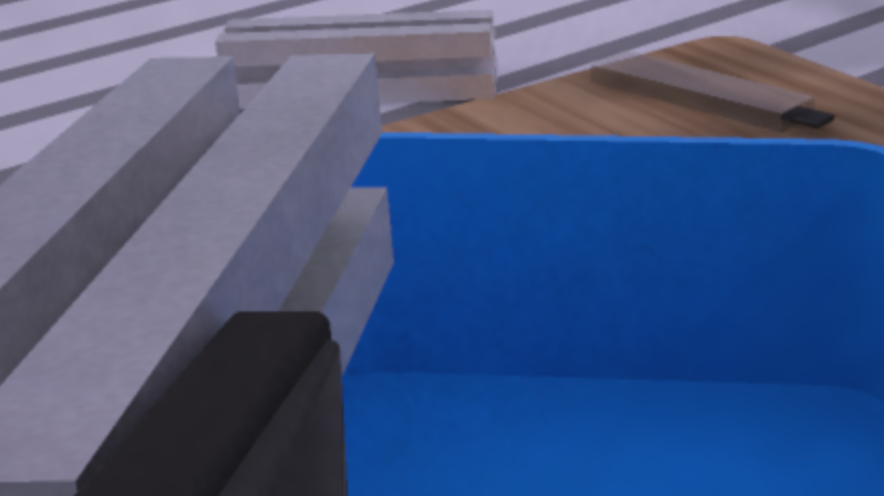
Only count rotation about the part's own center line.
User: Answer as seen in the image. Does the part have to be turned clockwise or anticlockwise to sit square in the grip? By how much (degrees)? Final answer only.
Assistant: Clockwise, 1 degree

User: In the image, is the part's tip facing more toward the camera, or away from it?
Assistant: Away
